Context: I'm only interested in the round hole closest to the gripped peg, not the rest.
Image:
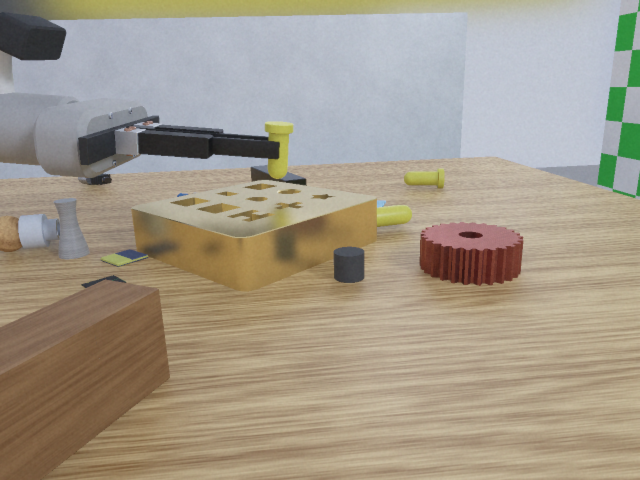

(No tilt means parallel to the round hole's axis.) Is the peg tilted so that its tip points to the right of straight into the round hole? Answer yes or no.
no
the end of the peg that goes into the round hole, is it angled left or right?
left
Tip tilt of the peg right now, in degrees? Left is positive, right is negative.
+5°
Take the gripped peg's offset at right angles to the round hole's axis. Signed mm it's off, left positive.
9 mm
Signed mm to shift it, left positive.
-9 mm
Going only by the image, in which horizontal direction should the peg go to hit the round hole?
Rightward
